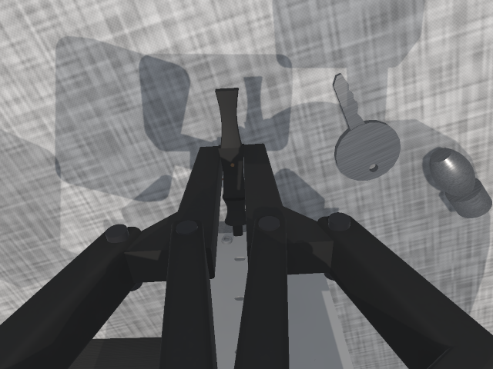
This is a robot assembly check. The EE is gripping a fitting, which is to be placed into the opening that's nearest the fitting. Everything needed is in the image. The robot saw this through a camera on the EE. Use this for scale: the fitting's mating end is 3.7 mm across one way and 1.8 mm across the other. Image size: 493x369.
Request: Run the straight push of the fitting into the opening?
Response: Yes. It's lined up and straight, so slide it straight in.
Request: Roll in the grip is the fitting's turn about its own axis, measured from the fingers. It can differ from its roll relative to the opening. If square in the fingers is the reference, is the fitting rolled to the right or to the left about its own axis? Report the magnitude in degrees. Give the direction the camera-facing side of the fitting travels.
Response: Unclear from this view: probably between 17° left and 20° right. A closer look or another angle would help.
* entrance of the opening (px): (239, 258)
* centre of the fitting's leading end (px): (238, 234)
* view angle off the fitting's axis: 52°
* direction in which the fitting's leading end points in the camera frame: [0.05, 0.87, 0.49]
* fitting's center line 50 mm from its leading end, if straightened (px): (227, 103)
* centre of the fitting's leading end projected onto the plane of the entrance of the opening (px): (240, 258)
